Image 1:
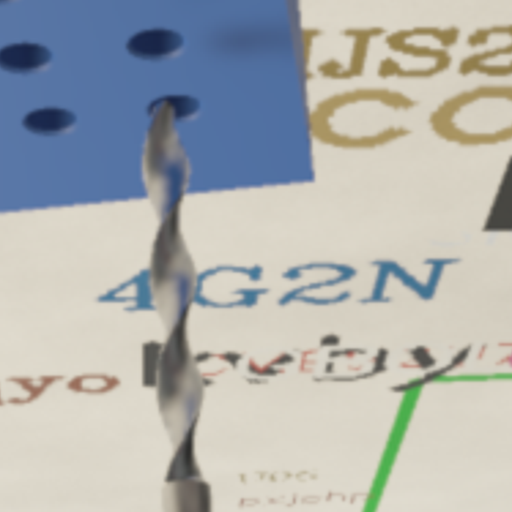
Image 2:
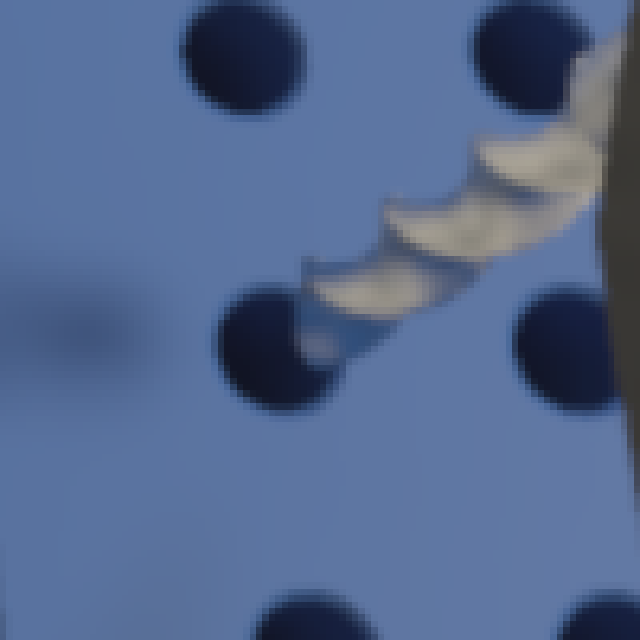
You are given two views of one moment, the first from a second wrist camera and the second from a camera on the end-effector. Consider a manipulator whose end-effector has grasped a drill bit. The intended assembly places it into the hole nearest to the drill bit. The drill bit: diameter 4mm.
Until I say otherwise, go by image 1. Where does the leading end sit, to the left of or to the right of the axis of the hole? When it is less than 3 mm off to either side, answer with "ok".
ok

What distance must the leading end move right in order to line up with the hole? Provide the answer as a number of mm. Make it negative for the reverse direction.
-0.2

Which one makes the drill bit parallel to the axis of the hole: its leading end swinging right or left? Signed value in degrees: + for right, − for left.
0
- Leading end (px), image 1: (163, 112)
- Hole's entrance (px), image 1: (157, 45)
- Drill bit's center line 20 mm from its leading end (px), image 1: (176, 327)
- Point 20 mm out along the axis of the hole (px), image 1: (170, 255)
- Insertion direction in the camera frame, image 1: [-0.08, -0.95, 0.29]
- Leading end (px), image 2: (320, 315)
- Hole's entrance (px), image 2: (277, 350)
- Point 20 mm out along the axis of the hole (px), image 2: (435, 243)
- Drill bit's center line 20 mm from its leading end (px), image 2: (490, 200)
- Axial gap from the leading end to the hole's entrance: 6.5 mm
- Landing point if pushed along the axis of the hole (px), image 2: (273, 347)
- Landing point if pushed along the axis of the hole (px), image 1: (158, 45)
